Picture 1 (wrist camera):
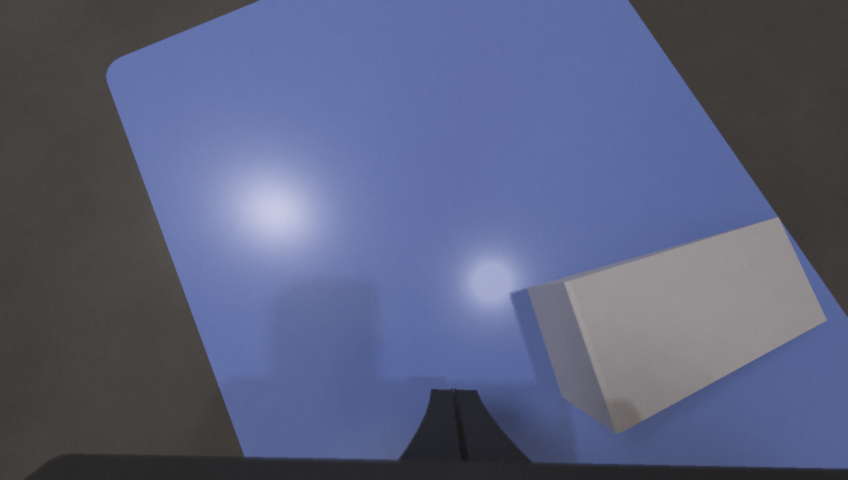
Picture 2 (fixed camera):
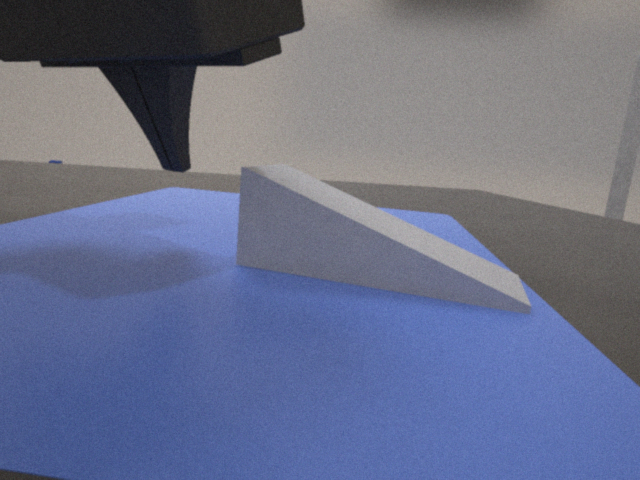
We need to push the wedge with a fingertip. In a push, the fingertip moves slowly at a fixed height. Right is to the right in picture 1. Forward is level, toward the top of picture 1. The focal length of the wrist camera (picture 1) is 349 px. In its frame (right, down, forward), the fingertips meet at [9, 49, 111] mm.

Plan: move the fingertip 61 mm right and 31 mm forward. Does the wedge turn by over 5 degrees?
Yes.
